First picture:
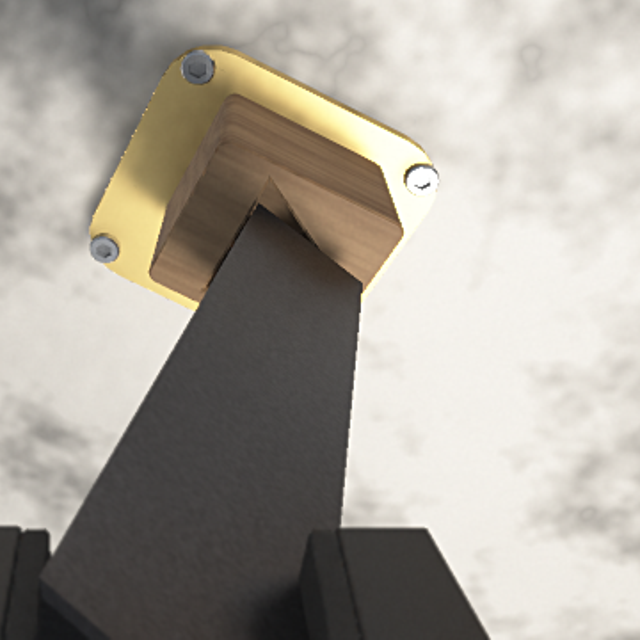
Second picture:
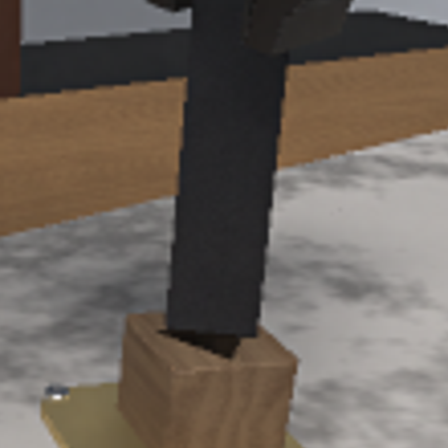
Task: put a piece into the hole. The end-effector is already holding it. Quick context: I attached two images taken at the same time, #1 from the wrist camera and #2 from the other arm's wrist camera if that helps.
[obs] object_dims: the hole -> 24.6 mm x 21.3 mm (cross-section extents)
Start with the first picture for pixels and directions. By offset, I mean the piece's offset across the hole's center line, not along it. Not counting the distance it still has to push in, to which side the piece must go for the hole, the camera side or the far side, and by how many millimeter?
To the camera side, 1.1 mm.
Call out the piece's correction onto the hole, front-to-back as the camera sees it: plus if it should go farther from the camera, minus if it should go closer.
-1.1 mm
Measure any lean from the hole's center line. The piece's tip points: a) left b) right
b
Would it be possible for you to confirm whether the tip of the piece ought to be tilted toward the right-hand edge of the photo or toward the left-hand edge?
It ought to be tilted toward the left-hand edge.
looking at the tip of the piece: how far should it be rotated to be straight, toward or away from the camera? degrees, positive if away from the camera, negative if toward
-10°
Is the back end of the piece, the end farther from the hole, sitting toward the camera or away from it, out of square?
Toward the camera
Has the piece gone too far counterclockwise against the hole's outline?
Yes
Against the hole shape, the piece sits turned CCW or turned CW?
CCW
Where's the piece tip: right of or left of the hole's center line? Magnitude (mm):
right, 2.7 mm
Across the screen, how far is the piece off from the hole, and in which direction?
2.7 mm to the right
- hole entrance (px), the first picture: x=272, y=254
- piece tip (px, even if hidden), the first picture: x=288, y=267
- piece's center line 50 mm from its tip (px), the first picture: x=229, y=435
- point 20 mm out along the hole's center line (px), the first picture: x=272, y=321
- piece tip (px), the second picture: x=216, y=330
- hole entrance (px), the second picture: x=208, y=336
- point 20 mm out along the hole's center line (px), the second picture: x=218, y=257
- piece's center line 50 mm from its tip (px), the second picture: x=238, y=114
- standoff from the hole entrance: 2.6 mm
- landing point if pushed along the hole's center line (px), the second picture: x=215, y=340
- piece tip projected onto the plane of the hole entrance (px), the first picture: x=287, y=260
